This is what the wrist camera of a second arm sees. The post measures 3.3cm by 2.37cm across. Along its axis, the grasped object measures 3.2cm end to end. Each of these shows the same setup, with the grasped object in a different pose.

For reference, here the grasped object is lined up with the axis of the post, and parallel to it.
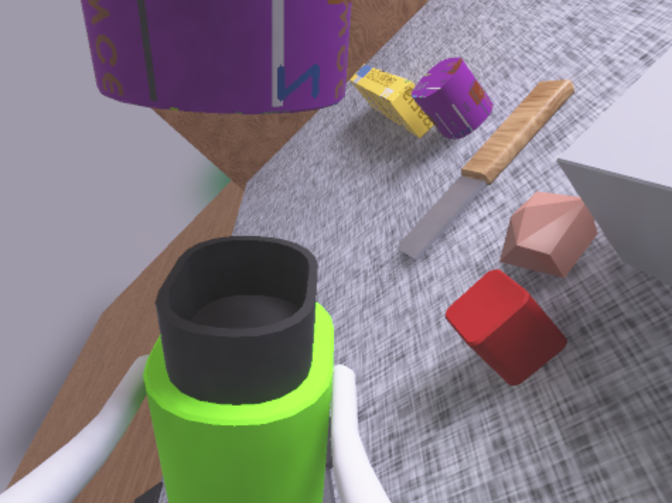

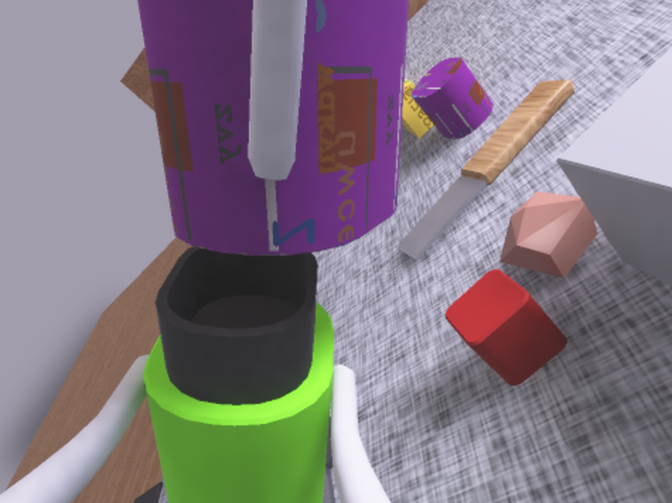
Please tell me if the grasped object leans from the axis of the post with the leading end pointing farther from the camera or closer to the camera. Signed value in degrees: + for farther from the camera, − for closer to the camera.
-7.1
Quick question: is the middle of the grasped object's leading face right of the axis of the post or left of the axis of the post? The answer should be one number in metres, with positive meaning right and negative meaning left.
0.008
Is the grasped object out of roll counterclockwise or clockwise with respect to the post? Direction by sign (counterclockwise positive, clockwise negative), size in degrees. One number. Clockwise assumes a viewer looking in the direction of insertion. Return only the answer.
-25.2
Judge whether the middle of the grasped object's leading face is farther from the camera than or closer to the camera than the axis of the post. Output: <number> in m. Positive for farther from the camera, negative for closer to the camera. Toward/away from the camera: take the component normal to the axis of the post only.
0.002
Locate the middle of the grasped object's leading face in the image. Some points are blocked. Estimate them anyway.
(292, 216)
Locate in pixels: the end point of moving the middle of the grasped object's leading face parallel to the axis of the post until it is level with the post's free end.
(291, 272)
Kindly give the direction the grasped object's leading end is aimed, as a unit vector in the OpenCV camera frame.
[0.01, 0.88, 0.47]

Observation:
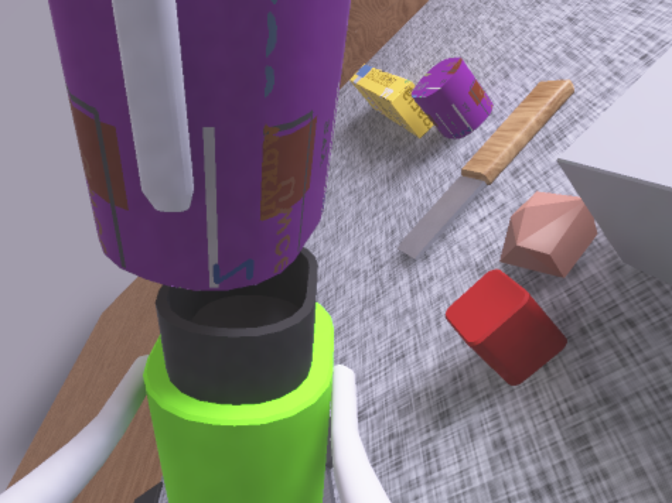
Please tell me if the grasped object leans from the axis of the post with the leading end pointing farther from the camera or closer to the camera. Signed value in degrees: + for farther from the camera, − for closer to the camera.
7.8
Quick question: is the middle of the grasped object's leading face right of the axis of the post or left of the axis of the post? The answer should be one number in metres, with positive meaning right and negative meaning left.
-0.003
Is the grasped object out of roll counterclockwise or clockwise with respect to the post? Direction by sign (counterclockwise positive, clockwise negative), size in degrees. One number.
-14.9
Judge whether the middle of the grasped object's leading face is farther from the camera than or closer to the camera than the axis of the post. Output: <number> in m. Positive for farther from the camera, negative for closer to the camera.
0.003
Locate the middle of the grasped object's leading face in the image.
(220, 217)
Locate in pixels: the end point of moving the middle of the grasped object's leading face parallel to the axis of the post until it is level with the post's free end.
(224, 270)
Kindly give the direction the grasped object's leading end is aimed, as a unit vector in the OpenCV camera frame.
[-0.12, 0.74, 0.66]

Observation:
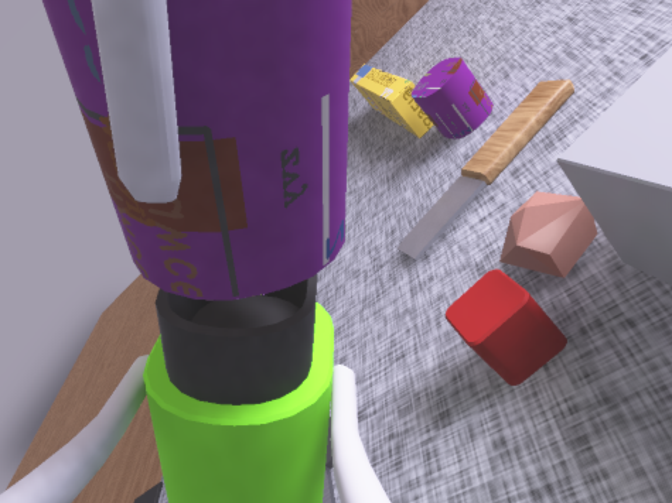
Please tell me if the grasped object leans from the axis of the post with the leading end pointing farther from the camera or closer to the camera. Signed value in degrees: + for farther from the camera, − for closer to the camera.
10.1
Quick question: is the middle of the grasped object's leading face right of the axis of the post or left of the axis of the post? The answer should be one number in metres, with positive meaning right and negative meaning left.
-0.002
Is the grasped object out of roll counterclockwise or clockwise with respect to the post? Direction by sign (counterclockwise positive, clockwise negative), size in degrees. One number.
26.3
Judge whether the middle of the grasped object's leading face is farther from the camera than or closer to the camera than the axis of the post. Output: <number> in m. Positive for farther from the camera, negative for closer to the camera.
-0.003
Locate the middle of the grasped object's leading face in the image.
(228, 214)
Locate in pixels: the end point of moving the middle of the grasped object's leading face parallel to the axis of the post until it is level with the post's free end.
(233, 286)
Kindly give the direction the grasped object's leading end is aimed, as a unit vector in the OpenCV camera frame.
[0.00, 0.70, 0.71]

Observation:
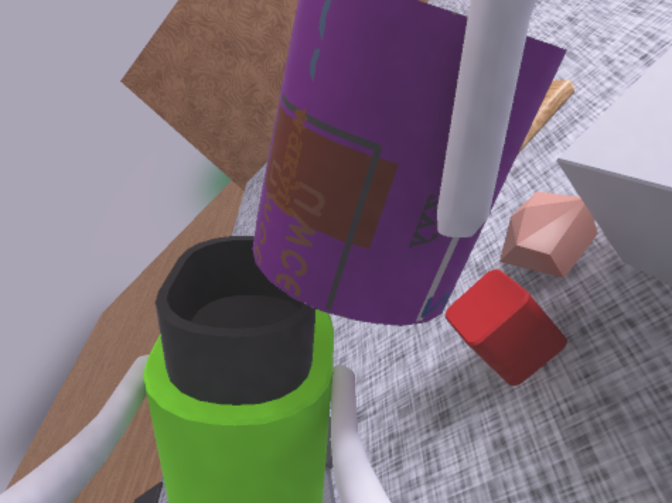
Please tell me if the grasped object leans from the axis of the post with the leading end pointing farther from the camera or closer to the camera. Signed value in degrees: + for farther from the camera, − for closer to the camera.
1.1
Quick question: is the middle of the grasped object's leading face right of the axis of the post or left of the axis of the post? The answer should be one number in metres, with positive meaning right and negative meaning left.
0.016
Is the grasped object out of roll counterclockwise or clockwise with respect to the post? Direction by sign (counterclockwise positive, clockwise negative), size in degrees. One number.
5.0
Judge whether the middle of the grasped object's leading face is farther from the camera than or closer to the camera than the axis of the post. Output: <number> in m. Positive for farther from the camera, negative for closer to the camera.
-0.003
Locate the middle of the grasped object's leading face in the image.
(347, 251)
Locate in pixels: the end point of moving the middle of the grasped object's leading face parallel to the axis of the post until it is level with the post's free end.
(344, 288)
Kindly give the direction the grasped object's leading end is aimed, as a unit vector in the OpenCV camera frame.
[-0.25, 0.79, 0.56]

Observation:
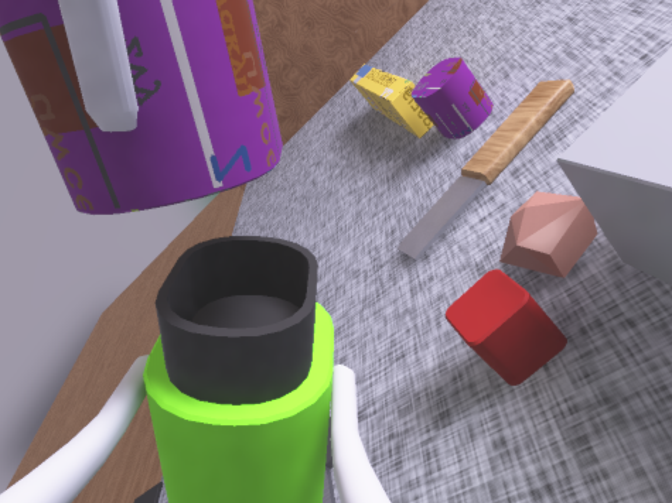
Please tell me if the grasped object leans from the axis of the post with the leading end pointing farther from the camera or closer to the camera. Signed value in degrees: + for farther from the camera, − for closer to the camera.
-6.6
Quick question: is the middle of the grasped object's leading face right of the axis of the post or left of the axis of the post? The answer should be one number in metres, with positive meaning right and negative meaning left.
-0.007
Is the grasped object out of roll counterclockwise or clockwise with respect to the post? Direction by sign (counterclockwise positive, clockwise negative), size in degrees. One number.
3.9
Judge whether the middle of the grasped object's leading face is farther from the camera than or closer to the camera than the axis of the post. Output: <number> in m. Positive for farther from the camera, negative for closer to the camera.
0.005
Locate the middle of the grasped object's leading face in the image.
(188, 172)
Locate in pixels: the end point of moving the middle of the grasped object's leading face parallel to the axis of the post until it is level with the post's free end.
(197, 264)
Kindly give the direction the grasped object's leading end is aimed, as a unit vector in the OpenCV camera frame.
[0.17, 0.85, 0.50]

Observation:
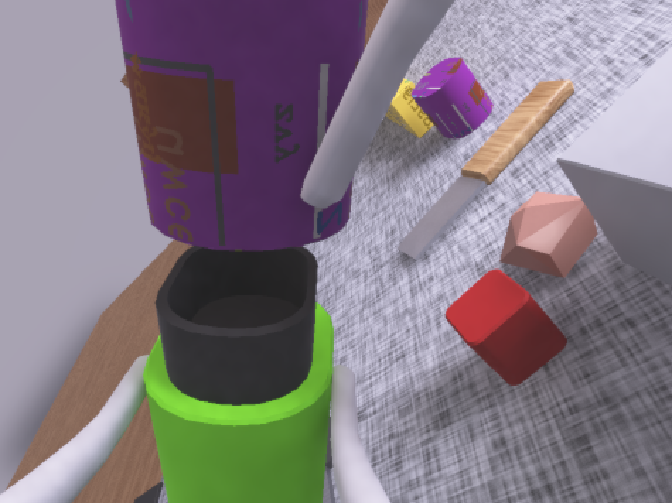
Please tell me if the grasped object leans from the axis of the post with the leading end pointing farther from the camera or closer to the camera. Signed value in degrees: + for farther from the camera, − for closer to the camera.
0.3
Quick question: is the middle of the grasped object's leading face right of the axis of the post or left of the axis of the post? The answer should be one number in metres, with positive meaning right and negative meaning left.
0.001
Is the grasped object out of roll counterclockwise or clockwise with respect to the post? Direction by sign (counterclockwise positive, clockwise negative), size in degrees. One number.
12.8
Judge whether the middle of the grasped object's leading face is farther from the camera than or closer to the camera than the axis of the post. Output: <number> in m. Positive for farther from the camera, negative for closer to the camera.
0.004
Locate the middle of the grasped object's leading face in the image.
(249, 197)
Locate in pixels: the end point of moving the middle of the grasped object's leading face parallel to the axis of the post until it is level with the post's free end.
(251, 266)
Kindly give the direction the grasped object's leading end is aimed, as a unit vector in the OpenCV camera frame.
[-0.05, 0.82, 0.57]

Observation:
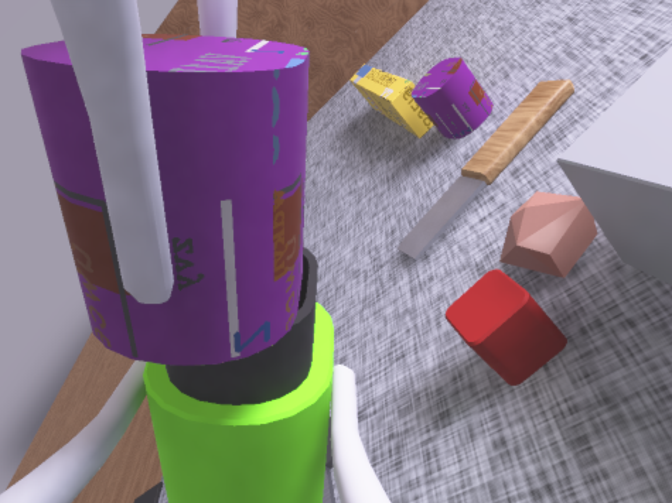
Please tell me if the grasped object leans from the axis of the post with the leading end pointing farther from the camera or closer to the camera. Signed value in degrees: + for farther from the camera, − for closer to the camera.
0.0
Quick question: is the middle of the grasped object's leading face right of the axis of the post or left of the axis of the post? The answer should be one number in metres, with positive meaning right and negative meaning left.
-0.006
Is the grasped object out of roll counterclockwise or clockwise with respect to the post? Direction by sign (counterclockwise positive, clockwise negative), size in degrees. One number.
0.0
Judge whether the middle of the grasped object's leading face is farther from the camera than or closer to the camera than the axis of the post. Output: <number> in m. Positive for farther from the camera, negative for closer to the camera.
-0.004
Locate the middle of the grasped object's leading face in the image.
(206, 289)
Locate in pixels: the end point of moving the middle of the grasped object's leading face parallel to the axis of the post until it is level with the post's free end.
(207, 290)
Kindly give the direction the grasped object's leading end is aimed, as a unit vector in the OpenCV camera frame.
[-0.05, 0.82, 0.57]
